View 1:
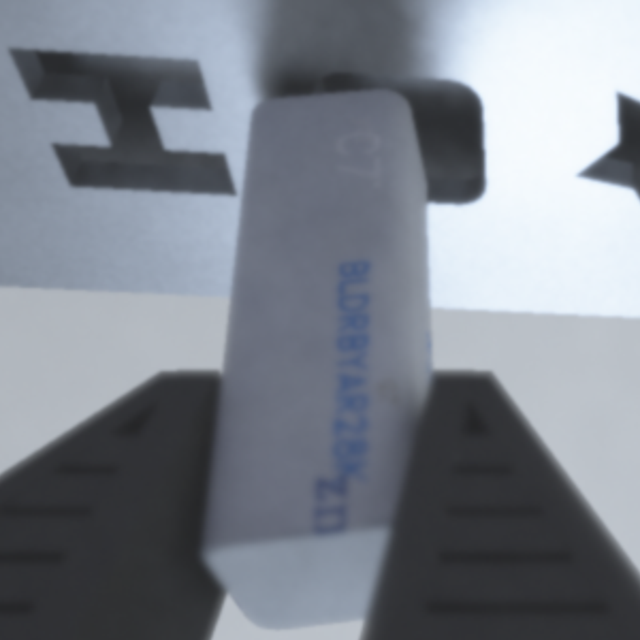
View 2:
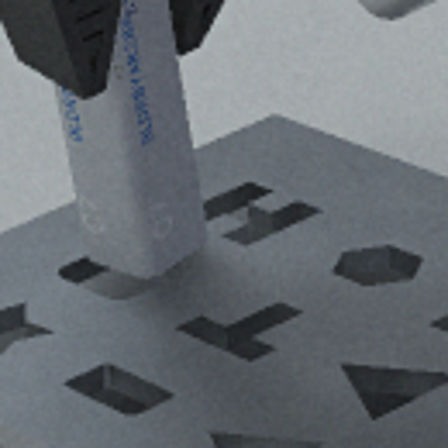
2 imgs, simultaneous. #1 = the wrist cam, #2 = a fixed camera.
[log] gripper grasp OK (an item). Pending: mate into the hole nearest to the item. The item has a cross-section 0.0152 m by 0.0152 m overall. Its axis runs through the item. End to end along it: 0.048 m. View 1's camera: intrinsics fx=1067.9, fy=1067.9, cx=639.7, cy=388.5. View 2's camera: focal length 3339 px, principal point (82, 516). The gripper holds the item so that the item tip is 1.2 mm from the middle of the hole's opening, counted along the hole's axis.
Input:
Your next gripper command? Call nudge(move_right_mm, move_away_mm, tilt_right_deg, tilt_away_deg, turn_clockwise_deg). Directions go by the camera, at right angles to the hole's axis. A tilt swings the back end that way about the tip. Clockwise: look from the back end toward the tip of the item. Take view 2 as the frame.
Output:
nudge(-4.2, -4.4, 6, 5, 5)
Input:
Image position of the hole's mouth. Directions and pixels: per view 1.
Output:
(404, 143)
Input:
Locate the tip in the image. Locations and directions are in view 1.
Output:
(343, 151)
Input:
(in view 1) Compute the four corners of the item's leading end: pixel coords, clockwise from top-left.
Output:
(250, 101), (401, 88), (425, 196), (290, 209)
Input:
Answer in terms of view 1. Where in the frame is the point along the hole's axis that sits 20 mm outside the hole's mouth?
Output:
(377, 288)
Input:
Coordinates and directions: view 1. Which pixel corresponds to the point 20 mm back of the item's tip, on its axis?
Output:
(338, 300)
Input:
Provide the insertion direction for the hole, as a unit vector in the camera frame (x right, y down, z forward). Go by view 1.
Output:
[-0.01, -0.80, 0.60]
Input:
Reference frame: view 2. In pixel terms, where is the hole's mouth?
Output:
(123, 269)
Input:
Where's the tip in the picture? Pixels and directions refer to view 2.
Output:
(148, 249)
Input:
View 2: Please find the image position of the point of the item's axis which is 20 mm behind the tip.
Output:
(128, 138)
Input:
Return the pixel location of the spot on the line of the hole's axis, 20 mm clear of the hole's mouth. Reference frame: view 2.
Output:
(115, 153)
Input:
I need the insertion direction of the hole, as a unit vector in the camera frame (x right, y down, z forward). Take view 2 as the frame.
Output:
[0.07, 0.86, 0.50]
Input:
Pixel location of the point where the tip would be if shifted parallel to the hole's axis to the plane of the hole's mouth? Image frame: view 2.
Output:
(149, 255)
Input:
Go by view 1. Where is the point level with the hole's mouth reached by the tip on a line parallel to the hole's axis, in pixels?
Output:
(344, 144)
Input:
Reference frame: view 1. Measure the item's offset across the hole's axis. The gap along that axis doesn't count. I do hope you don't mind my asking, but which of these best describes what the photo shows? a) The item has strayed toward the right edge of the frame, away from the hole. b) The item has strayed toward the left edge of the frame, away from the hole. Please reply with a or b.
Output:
b
